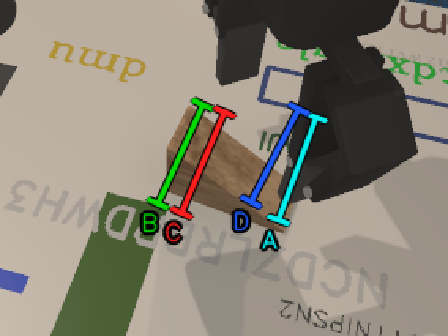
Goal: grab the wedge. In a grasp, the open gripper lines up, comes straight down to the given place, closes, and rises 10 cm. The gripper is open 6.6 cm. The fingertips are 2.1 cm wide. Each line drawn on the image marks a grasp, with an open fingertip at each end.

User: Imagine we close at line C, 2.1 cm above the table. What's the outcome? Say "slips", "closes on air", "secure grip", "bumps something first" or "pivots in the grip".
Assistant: secure grip
